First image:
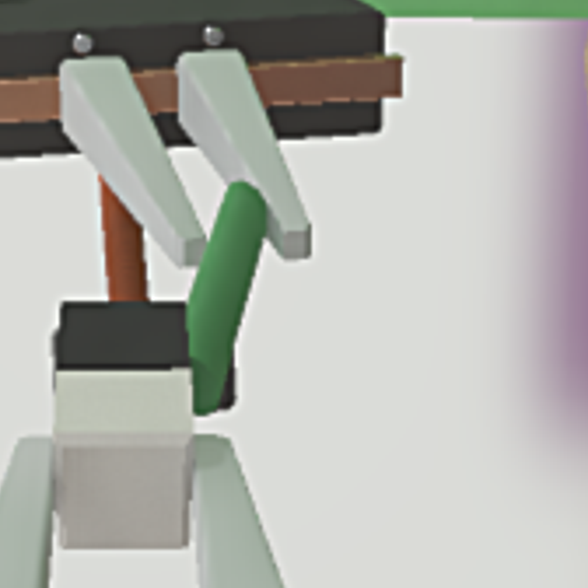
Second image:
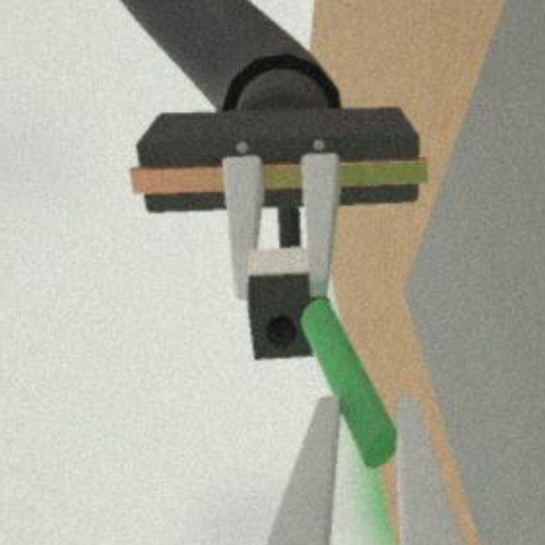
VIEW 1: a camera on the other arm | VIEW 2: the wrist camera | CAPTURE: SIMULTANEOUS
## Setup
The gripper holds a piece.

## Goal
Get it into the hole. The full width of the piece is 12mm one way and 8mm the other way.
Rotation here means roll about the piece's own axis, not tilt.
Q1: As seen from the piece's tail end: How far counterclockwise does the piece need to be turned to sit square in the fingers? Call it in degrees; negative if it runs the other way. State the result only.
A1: 21

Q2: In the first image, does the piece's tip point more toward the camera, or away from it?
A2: Toward

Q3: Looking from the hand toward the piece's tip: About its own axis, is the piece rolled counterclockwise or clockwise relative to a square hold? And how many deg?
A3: Clockwise, 21°
